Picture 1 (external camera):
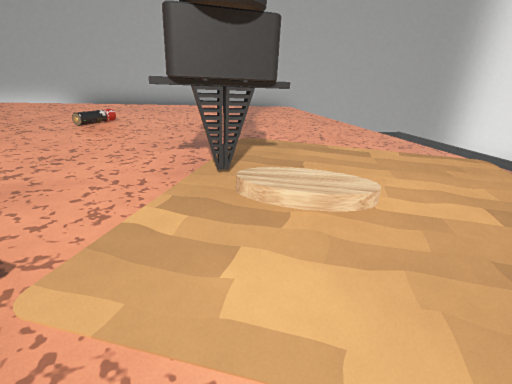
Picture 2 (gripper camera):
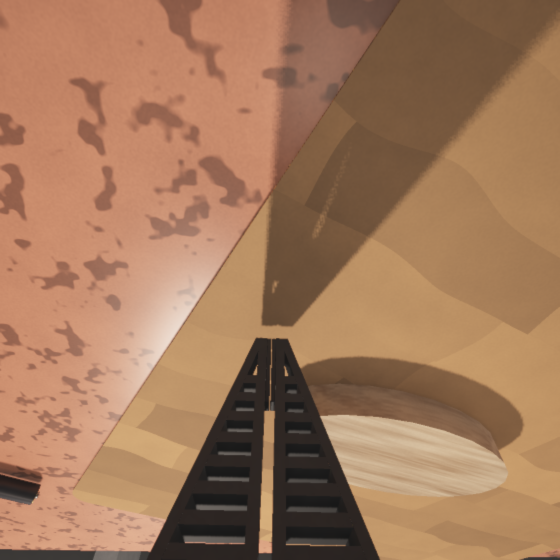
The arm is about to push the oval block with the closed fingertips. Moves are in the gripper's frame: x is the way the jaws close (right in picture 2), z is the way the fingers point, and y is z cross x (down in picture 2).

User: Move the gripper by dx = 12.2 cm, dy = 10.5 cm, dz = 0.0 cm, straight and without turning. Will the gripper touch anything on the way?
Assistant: Yes

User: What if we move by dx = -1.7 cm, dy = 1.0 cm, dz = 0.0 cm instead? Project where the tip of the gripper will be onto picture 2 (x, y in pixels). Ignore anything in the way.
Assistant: (225, 359)

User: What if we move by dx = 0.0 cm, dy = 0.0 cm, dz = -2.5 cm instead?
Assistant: (269, 407)
